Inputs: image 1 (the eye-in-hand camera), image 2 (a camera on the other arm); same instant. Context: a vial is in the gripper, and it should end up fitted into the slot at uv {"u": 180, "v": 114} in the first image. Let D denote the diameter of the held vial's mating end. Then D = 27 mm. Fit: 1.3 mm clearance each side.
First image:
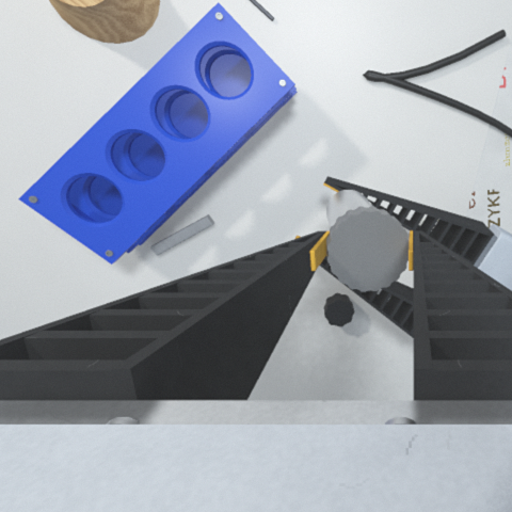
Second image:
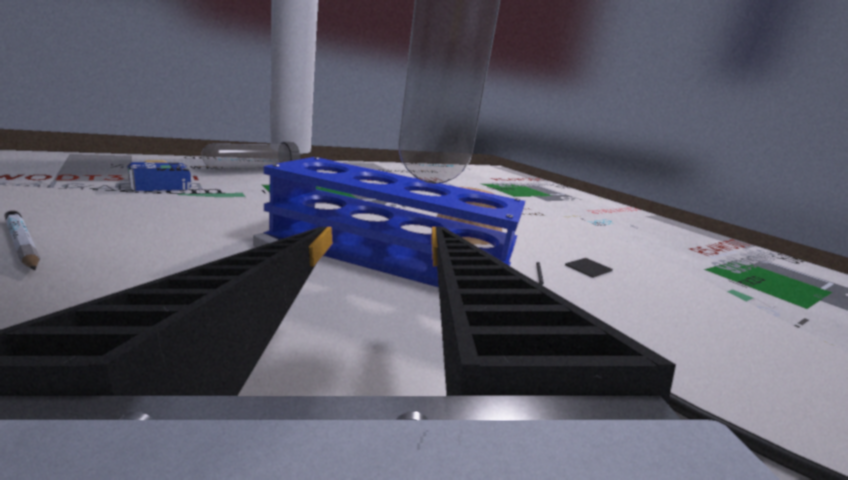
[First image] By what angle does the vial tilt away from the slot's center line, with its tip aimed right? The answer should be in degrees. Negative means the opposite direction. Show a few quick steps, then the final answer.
Tip at x=346, y=207
50 mm back along its center line: x=355, y=224
If it were straight, that would be at x=355, y=224
The difference has a component of 0.0 px right
At about 1.91 px/mm, that's 0.0 / 1.91 = 0.0 mm
Its tail end leans asin(0.0 / 50) = 0° that way
So: 0
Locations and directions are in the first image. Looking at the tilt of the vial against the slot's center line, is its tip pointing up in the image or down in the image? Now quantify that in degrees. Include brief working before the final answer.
Tip at x=346, y=207
50 mm back along its center line: x=355, y=224
If it were straight, that would be at x=355, y=224
The difference has a component of 0.0 px up in the image
At about 1.86 px/mm, that's 0.0 / 1.86 = 0.0 mm
Its tail end leans asin(0.0 / 50) = 0° that way
So: 0°
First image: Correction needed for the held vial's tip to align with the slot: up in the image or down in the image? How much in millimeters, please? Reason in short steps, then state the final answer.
Tip at x=346, y=207, slot at x=180, y=114
Gap along the axis ≈ 27.8 mm
Pushed straight in, it lands at x=343, y=201
Its miss has a component of 89.2 px down in the image
Scale that way ≈ 1.55 px/mm
Offset = 89.2 / 1.55 = 57.5 mm
So: 57.5 mm up
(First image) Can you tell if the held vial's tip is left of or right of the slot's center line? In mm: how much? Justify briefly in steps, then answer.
Tip at x=346, y=207, slot at x=180, y=114
Gap along the axis ≈ 27.8 mm
Pushed straight in, it lands at x=343, y=201
Its miss has a component of 153.0 px right
Scale that way ≈ 1.6 px/mm
Offset = 153.0 / 1.6 = 95.6 mm
So: 95.6 mm right
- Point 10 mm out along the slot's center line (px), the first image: x=175, y=113
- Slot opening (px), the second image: x=426, y=188
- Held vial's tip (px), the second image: x=430, y=182
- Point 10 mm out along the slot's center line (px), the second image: x=428, y=173
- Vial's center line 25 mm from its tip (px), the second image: x=440, y=112
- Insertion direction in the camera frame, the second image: [-0.14, 0.93, 0.34]
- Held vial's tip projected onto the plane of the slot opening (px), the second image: x=420, y=250
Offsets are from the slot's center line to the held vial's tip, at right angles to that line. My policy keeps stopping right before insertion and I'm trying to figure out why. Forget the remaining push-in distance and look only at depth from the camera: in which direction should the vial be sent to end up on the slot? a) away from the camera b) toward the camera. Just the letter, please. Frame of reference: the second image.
a
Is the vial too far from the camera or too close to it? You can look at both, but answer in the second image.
Too close to the camera, by 111.8 mm.
